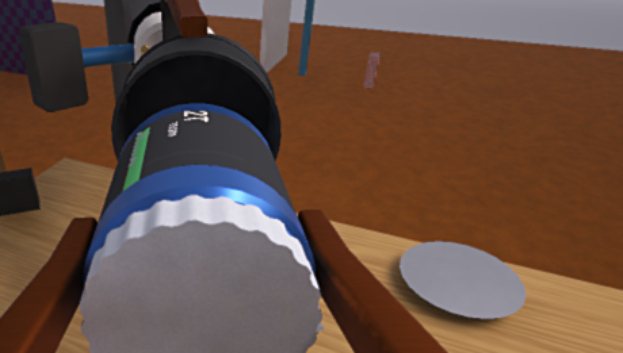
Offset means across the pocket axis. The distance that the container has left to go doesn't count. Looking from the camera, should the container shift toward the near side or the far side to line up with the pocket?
Near side
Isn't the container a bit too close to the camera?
No
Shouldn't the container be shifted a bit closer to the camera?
Yes
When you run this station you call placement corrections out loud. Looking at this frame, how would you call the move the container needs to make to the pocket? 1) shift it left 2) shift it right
1
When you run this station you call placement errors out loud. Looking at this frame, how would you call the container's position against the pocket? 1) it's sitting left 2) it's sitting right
2
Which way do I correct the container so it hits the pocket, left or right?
left
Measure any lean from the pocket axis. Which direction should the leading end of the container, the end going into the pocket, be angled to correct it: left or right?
right
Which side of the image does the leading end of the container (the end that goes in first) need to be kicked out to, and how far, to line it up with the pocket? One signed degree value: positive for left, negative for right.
-2°
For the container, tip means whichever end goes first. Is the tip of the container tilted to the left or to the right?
The tip is tilted to the left.
